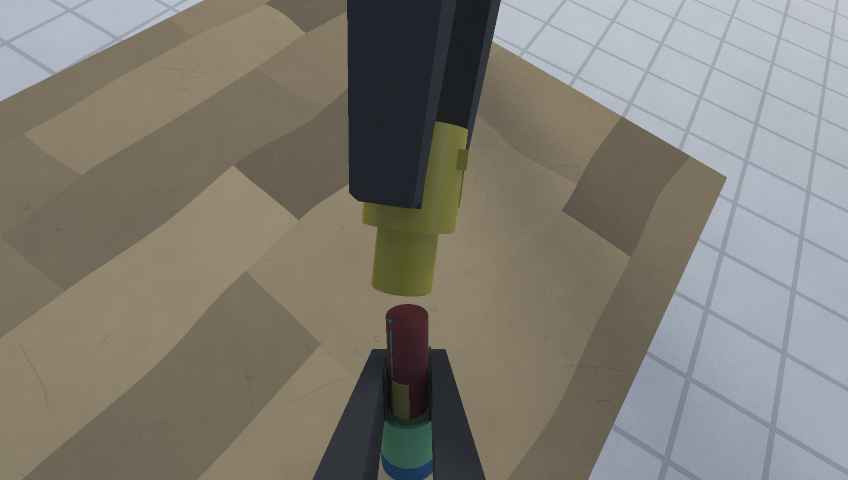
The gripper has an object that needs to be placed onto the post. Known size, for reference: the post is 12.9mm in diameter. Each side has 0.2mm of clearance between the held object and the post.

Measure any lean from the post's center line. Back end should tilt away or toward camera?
toward
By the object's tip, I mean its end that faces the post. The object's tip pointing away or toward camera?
toward
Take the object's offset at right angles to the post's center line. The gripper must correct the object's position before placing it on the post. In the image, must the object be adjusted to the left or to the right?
To the right
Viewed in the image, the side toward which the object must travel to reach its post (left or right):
Right
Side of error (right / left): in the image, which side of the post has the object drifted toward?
Left
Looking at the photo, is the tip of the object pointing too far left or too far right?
It's pointing too far left.
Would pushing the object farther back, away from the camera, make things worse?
No
